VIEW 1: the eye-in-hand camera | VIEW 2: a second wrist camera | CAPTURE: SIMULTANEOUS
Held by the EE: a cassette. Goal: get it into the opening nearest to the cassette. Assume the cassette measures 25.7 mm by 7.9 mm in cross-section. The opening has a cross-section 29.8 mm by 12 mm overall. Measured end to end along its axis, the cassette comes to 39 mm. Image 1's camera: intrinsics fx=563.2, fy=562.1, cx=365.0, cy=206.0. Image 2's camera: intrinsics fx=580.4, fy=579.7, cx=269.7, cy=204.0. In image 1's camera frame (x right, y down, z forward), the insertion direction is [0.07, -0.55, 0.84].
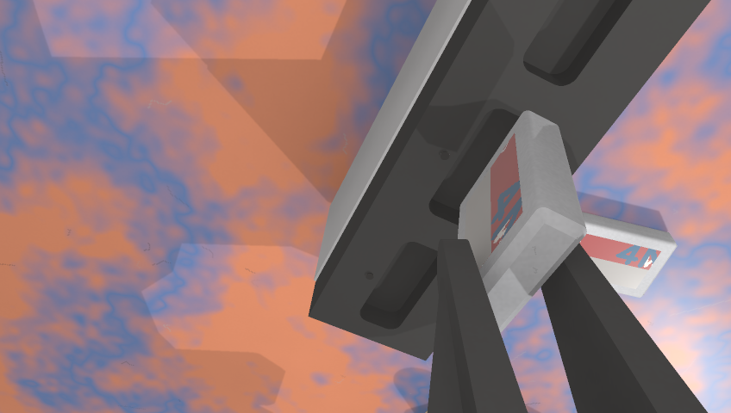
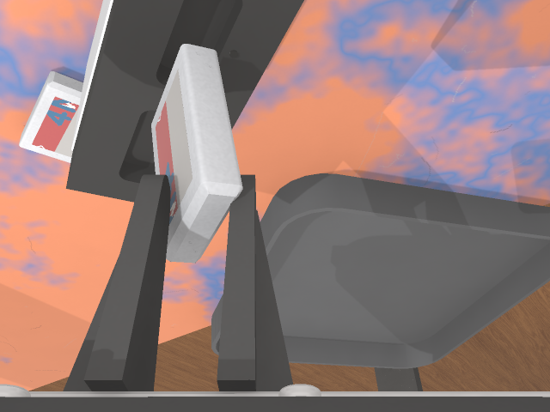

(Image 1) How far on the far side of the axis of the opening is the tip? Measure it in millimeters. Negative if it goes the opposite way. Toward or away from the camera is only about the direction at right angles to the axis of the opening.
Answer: -4
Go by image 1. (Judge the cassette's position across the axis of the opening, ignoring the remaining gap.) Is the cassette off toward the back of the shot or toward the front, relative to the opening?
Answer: Toward the front
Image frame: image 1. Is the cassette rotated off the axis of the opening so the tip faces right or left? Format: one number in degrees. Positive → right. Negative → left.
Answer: 6
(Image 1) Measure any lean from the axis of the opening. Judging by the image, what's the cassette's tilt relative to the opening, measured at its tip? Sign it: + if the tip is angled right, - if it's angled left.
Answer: 6°
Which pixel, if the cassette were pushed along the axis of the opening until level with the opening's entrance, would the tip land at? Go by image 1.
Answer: [501, 148]
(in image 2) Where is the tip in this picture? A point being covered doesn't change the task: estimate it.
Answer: [181, 86]
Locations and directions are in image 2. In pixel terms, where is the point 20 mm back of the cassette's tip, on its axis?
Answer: [190, 155]
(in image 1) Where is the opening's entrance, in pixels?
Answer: [479, 171]
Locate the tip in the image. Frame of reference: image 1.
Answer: [506, 166]
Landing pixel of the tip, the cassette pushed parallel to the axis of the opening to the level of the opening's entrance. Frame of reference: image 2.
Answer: [182, 63]
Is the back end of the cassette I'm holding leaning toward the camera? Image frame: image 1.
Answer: Yes.
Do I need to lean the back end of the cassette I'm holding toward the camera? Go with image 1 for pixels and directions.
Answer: No.
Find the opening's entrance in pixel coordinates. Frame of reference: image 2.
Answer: [197, 41]
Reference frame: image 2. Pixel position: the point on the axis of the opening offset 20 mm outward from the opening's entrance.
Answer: [196, 104]
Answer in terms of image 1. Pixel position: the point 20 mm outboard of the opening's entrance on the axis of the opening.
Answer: [490, 222]
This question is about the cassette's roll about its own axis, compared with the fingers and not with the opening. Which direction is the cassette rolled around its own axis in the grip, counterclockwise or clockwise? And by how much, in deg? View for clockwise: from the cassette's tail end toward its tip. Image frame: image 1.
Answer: 24° clockwise
